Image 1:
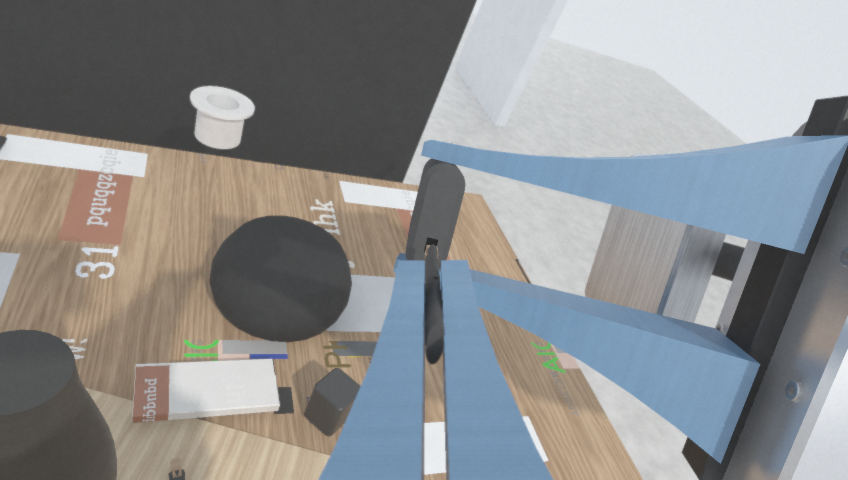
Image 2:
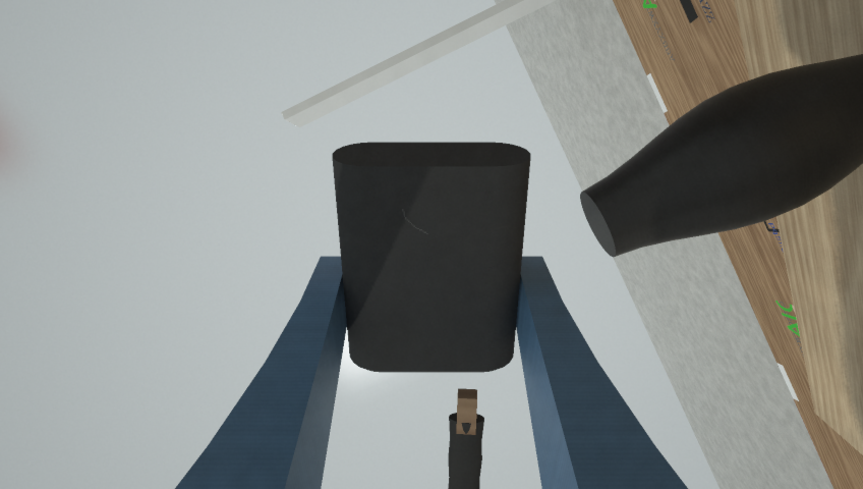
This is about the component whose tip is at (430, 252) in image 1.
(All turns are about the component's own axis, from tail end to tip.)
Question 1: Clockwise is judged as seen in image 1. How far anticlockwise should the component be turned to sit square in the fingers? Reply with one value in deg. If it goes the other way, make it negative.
10
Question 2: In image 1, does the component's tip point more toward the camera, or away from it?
Away
